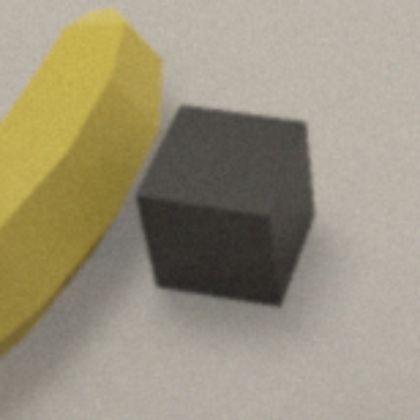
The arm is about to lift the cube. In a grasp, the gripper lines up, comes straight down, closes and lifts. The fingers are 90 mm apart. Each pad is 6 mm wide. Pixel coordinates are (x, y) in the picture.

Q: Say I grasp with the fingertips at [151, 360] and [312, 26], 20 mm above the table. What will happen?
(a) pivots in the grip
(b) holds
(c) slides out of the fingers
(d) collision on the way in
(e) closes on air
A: b
